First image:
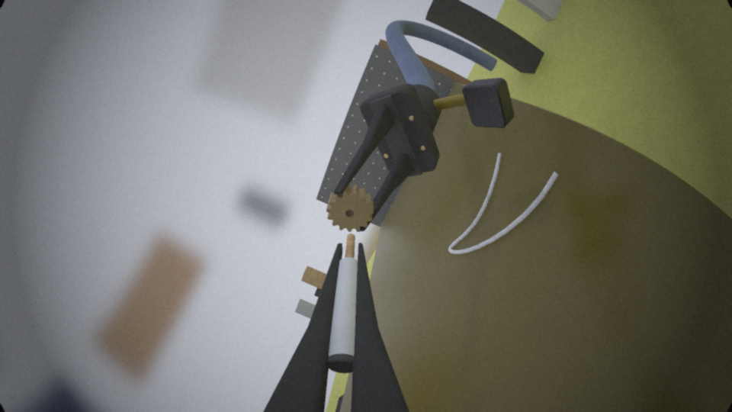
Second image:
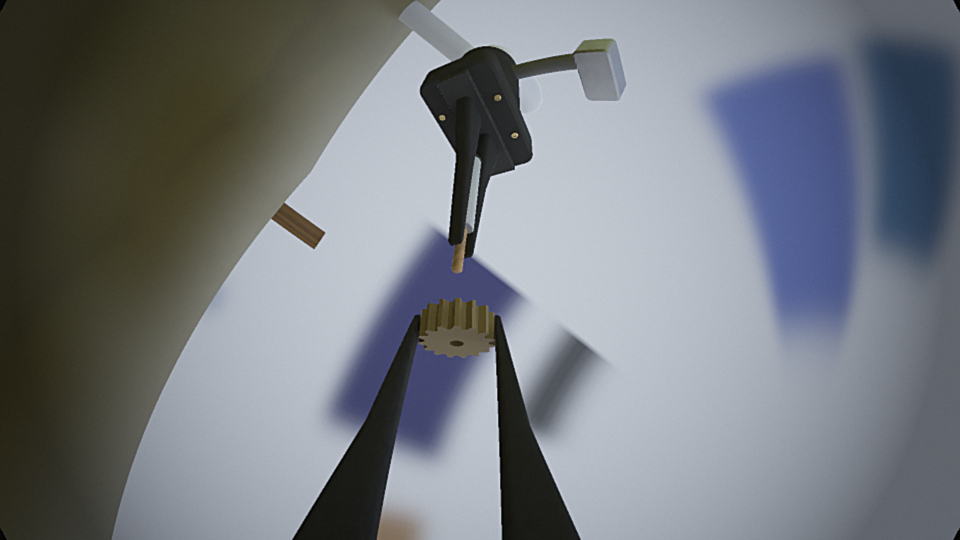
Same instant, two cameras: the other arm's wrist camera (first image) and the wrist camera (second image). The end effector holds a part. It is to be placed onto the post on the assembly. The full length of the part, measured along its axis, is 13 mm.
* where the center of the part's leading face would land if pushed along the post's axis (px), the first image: (347, 232)

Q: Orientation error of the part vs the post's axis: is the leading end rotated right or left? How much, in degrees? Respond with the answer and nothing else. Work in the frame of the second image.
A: 3° left

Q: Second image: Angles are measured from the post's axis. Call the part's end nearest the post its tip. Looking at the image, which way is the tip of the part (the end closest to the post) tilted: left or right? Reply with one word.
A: left
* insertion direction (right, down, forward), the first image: [0.01, 0.48, -0.88]
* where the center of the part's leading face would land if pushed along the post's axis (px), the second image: (462, 272)
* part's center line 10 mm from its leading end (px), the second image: (456, 337)
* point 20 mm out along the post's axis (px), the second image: (451, 308)
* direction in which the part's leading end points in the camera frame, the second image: [0.01, -0.80, 0.60]
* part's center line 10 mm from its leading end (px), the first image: (350, 205)
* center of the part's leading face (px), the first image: (349, 213)
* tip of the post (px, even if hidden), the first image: (351, 235)
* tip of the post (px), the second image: (456, 271)
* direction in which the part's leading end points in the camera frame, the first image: [0.00, 0.54, -0.84]
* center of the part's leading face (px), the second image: (457, 317)
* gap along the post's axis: 23.6 mm

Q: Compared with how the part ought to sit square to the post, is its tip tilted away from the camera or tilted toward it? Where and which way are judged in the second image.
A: Away from the camera

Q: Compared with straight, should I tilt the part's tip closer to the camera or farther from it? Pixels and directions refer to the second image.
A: Closer to the camera.

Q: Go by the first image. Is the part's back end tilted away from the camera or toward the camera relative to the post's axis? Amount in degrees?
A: 4° toward

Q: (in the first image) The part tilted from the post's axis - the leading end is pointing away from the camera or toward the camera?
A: away
